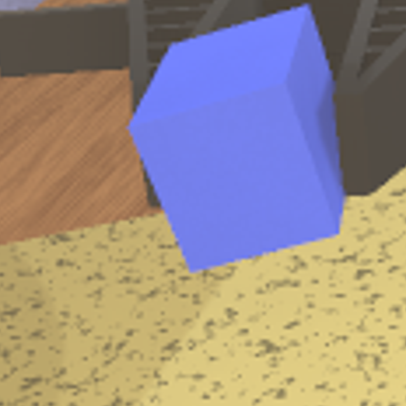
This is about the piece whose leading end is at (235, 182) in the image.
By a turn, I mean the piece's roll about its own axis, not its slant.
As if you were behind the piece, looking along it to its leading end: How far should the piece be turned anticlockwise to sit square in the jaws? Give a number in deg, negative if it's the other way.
11

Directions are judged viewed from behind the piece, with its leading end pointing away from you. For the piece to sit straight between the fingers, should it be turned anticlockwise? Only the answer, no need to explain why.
yes
